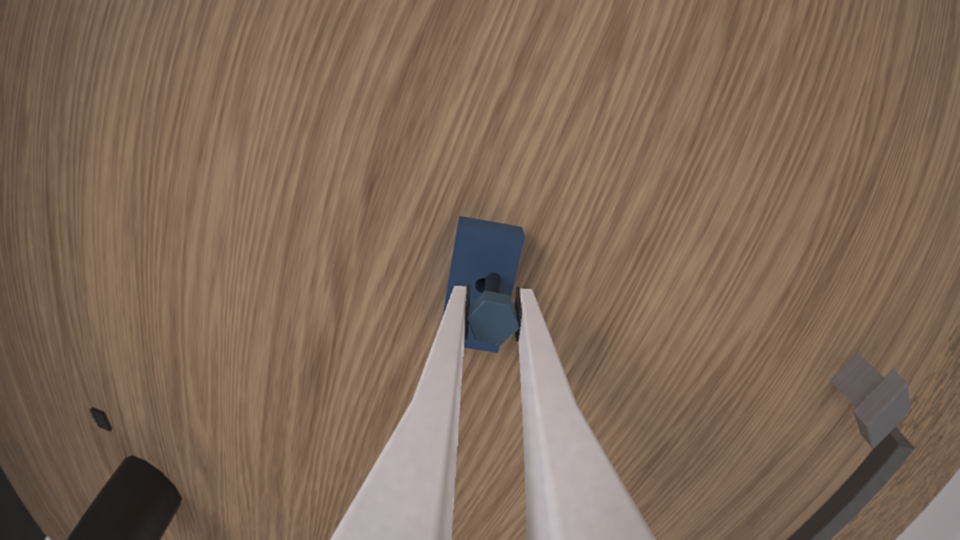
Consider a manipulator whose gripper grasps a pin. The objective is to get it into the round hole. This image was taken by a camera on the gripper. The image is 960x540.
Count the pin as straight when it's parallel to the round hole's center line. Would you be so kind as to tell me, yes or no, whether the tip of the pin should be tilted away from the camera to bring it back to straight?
No
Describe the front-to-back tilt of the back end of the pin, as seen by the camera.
Leaning toward the camera
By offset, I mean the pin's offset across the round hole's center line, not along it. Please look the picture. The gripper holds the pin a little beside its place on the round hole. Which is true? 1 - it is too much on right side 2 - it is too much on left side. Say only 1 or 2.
1
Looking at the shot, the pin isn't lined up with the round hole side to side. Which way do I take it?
Left
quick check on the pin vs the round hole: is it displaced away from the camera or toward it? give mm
toward the camera, 3.3 mm
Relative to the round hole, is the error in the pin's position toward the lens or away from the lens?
Toward the lens
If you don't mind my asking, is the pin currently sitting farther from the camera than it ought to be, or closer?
closer
